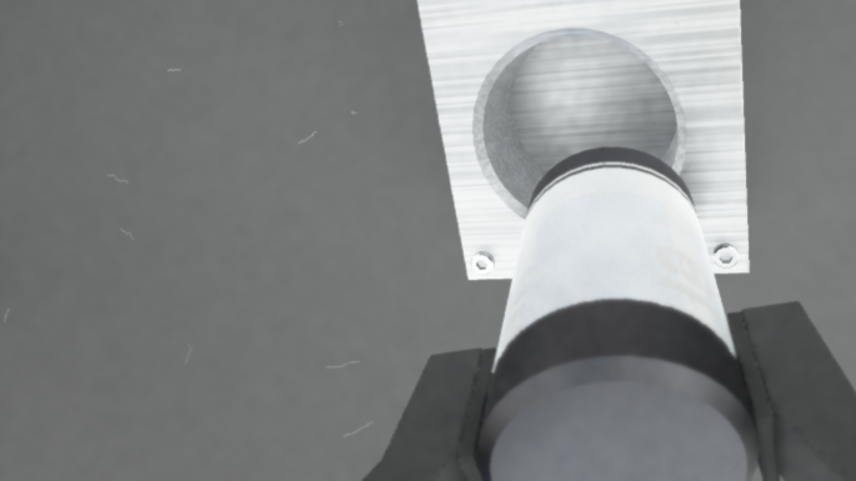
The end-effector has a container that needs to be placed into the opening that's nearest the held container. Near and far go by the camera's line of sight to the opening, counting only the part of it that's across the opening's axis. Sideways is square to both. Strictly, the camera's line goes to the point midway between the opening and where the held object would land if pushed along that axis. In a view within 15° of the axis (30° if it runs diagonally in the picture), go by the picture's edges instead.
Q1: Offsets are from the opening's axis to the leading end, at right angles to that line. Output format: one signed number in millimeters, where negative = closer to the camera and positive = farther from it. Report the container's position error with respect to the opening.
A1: 11.7
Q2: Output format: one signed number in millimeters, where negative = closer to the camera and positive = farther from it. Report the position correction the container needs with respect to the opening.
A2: -11.7
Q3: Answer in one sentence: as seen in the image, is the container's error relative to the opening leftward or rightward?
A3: Its error is rightward.
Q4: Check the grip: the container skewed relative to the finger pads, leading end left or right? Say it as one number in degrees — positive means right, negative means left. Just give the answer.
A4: 0
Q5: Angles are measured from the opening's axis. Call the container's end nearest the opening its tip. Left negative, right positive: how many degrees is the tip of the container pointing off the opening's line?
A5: -10°
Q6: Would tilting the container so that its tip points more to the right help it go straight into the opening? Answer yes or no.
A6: yes
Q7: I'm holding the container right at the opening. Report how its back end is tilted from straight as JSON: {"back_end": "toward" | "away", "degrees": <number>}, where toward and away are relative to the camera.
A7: {"back_end": "away", "degrees": 5}
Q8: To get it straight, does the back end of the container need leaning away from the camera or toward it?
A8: Toward the camera
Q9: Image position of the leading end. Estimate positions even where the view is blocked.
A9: [611, 217]
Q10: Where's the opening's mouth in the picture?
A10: [577, 138]
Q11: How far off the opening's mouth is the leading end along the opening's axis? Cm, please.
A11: 0.84 cm
